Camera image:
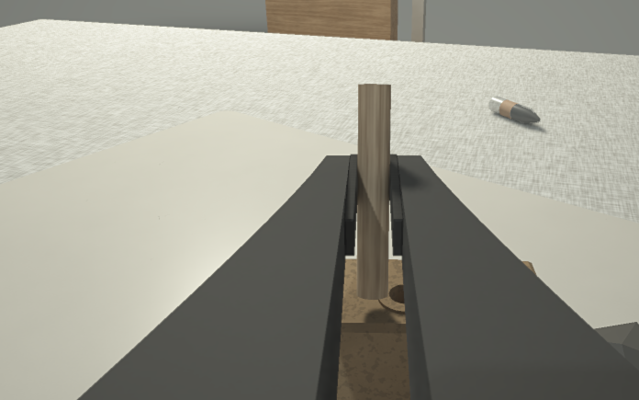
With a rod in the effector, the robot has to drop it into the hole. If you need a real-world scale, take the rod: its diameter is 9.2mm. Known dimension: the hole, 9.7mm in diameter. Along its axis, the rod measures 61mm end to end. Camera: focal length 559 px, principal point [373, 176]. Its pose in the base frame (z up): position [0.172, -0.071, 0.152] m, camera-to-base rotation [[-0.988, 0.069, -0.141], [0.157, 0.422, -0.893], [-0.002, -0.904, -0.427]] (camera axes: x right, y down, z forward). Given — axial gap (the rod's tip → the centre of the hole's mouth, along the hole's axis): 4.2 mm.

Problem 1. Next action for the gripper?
Tilt the rod's back end 18.2° towards the camera, pivoting on its leading end. Move the rod 0.0097 m right and 0.0062 m away from the camera. Then guide it straight in.
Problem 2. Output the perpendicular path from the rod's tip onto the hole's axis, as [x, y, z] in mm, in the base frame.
[-10.7, -4.2, 0.0]
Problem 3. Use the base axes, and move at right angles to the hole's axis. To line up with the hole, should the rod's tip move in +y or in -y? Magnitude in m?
0.0042 m -y
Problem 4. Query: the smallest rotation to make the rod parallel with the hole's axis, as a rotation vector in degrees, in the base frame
[-18, 4, 0]
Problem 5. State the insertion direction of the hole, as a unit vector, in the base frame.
[0.00, 0.00, -1.00]
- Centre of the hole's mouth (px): [404, 293]
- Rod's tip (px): [372, 294]
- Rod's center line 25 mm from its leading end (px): [373, 210]
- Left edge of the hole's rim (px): [389, 293]
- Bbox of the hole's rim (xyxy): [389, 284, 420, 303]
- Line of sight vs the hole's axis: 52.9°
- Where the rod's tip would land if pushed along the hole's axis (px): [372, 306]
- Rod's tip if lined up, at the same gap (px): [405, 282]
